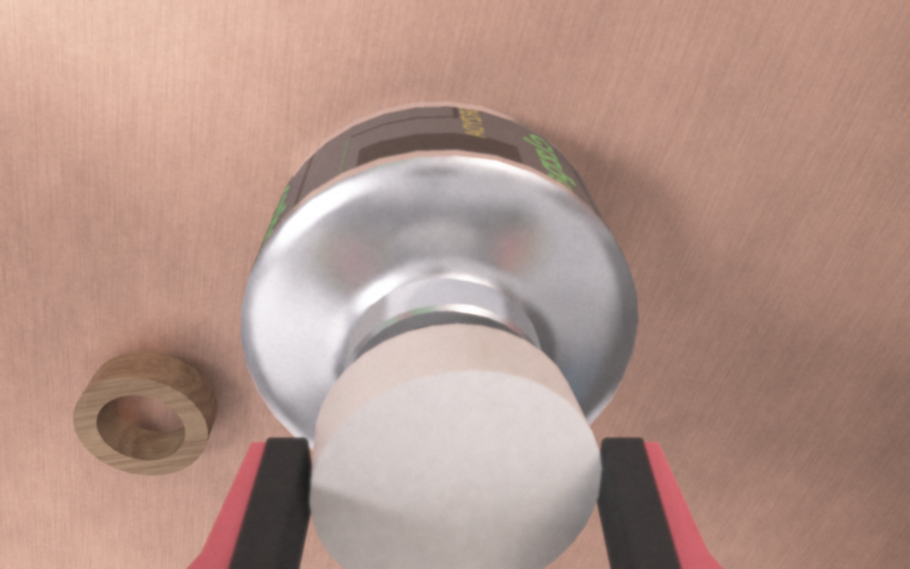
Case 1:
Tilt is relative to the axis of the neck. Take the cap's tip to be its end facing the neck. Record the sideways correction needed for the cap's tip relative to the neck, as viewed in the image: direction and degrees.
Right, 5°

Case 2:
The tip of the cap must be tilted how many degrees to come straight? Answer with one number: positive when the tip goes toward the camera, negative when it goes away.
+5°

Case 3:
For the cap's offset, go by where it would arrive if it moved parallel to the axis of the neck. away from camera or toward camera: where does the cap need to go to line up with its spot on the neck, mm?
away from camera, 2.3 mm

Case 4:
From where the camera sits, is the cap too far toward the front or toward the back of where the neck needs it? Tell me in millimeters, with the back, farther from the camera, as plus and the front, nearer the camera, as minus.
-2.3 mm
